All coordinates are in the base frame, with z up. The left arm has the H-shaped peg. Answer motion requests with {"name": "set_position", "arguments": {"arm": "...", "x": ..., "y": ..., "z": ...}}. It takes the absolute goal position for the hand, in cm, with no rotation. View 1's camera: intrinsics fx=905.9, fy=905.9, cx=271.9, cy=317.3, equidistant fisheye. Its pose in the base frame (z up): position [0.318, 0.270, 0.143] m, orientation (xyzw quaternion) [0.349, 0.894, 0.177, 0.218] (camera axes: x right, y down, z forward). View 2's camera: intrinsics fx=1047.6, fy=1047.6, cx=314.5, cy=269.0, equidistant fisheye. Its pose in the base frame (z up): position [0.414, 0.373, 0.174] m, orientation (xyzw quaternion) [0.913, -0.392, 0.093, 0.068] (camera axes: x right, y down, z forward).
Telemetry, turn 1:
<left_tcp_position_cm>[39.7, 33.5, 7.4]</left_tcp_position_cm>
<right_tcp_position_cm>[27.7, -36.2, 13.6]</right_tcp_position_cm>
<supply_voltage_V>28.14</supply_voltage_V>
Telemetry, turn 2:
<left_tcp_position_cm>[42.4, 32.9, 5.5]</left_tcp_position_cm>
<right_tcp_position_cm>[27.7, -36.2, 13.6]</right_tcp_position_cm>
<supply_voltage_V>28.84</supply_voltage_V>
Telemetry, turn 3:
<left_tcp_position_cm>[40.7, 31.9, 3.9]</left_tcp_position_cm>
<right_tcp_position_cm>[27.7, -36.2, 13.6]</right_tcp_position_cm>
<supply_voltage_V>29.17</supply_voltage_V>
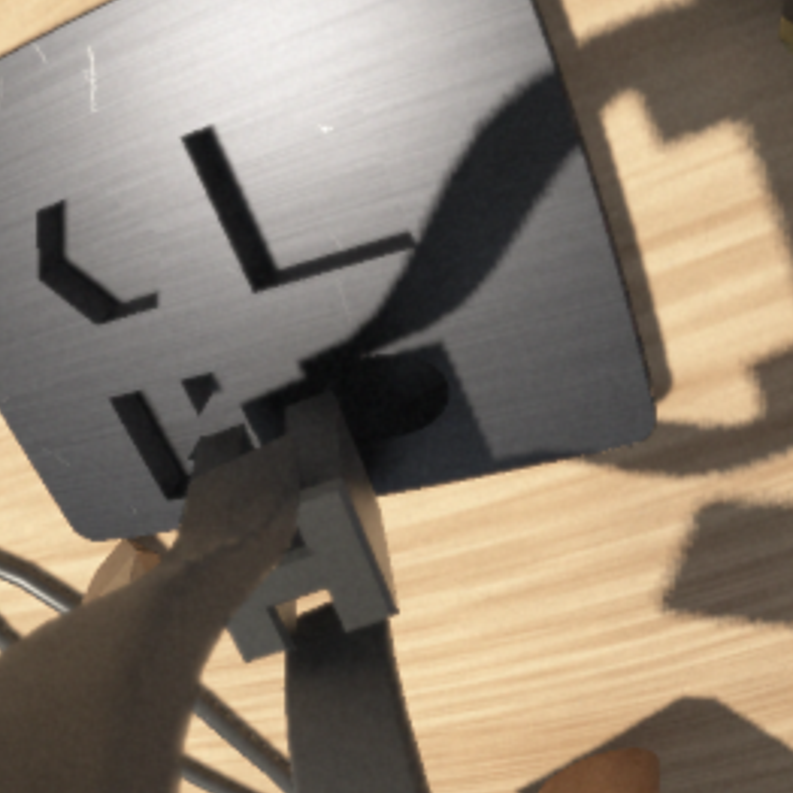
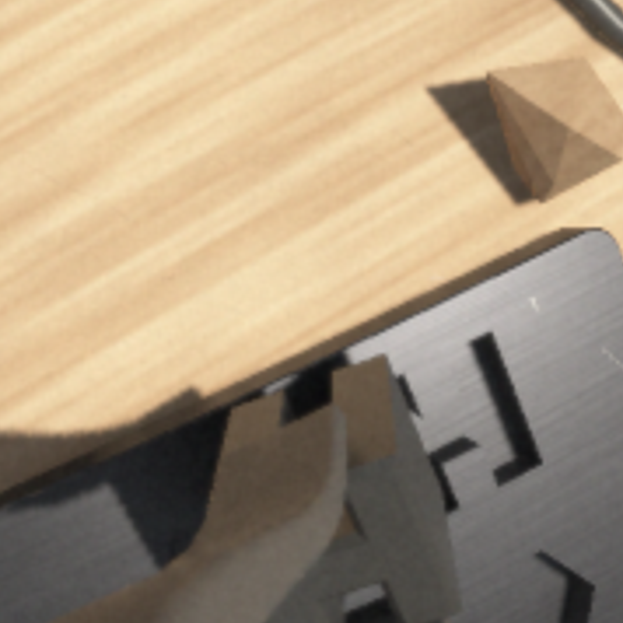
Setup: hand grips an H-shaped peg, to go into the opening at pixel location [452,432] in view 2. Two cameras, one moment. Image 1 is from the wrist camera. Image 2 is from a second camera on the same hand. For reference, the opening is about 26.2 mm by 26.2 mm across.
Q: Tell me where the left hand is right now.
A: [40.7, 31.9, 3.9]
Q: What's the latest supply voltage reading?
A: 29.17 V
